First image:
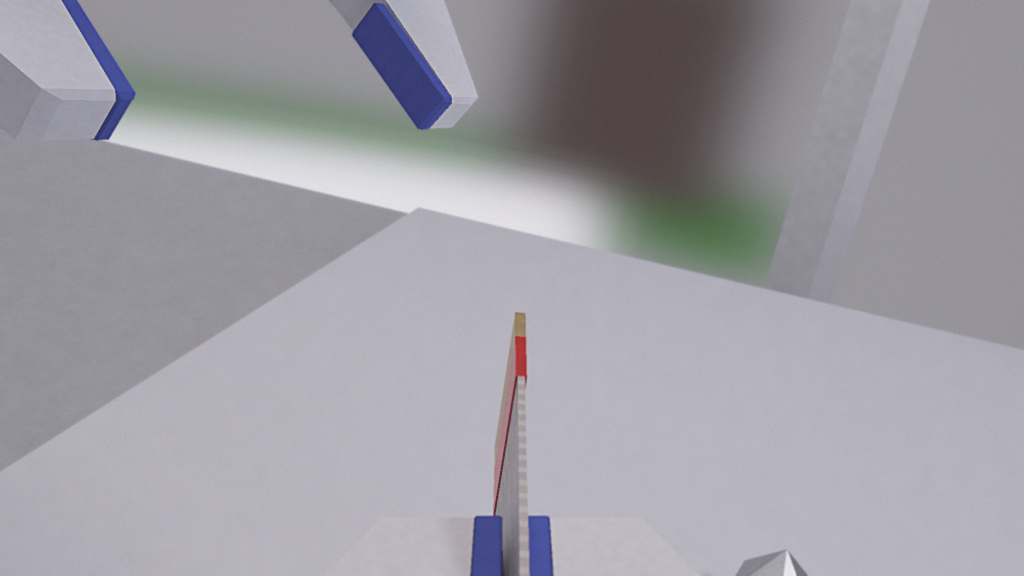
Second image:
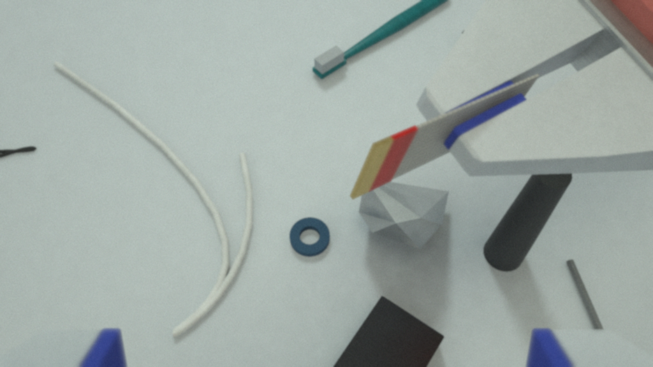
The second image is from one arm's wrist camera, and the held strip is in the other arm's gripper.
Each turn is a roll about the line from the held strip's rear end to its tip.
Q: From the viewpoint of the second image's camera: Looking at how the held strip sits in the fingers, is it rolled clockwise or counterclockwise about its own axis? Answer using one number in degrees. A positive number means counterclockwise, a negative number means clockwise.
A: +7

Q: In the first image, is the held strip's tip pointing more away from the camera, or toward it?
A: away
